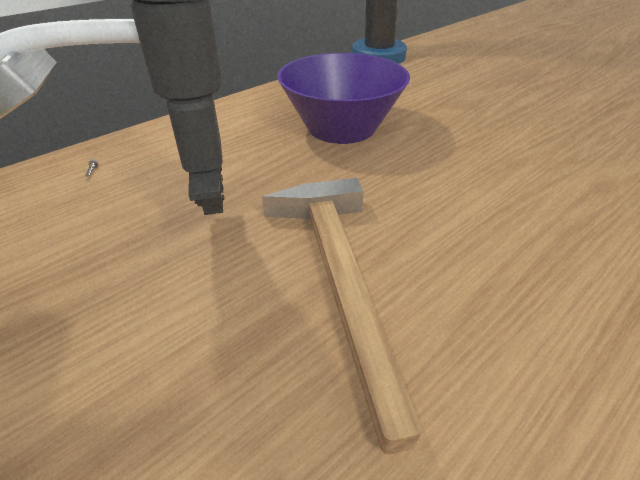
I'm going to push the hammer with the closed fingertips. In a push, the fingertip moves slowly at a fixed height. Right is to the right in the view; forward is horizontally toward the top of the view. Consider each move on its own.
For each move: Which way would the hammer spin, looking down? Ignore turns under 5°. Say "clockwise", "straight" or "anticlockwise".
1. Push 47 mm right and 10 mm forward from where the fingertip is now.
straight
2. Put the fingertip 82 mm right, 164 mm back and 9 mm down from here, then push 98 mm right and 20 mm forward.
anticlockwise
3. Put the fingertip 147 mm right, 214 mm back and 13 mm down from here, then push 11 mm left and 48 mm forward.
straight
